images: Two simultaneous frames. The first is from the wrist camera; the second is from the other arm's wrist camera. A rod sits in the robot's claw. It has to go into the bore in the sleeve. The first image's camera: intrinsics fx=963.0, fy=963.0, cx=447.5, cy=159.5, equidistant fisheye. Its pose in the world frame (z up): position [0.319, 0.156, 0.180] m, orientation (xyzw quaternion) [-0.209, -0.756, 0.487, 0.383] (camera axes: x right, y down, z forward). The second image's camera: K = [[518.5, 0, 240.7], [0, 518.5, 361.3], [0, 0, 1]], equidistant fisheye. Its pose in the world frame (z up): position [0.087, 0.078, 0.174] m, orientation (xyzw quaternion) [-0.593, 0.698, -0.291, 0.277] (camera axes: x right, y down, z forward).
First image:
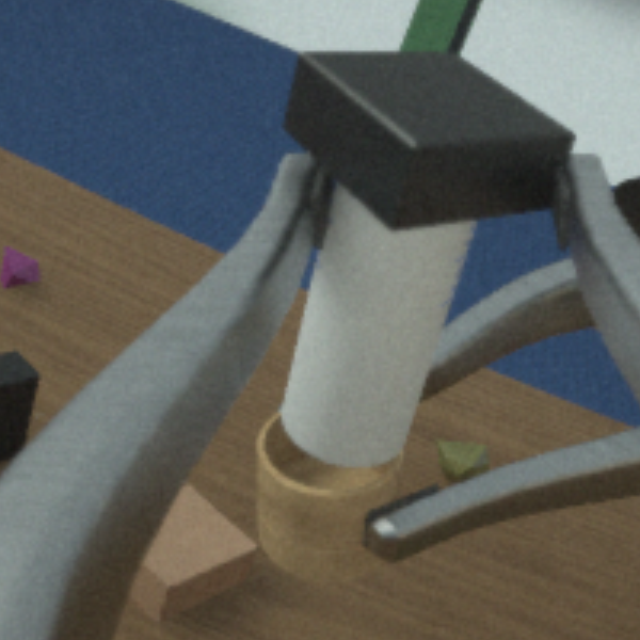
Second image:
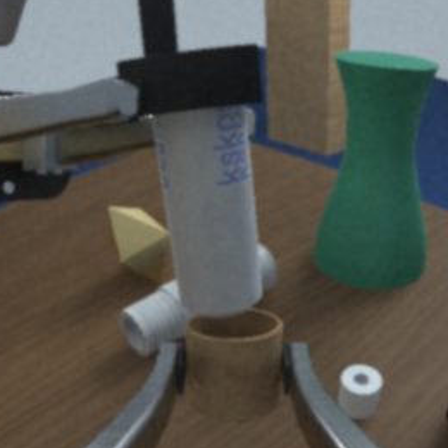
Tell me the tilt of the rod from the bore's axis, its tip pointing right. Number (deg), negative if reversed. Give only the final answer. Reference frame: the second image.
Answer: 6

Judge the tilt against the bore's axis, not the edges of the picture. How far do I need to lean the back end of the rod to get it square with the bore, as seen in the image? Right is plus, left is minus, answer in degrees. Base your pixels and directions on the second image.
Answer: 6°

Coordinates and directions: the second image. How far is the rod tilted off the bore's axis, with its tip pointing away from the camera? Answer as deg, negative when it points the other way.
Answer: 7

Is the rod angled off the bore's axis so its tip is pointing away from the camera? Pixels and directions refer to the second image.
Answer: Yes

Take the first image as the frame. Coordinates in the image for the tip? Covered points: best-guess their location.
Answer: [342, 431]

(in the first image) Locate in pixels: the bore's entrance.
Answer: [330, 444]

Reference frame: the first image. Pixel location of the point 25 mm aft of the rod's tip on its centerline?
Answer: [373, 318]

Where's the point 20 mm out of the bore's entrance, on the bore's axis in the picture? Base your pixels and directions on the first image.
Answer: [335, 356]

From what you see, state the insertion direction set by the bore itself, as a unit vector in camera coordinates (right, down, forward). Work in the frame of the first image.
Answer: [-0.11, 0.91, 0.41]

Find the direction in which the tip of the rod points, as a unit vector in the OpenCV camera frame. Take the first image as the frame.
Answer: [-0.26, 0.88, 0.40]

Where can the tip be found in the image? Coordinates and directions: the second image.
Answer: [221, 302]

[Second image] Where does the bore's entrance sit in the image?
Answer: [233, 322]

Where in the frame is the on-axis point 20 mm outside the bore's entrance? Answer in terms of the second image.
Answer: [233, 250]

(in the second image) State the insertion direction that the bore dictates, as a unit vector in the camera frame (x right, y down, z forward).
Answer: [0.00, 0.91, 0.41]

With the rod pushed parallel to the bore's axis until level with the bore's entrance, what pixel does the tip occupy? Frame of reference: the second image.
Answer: [222, 322]

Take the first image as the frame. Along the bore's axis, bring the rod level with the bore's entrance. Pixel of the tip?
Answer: [340, 454]
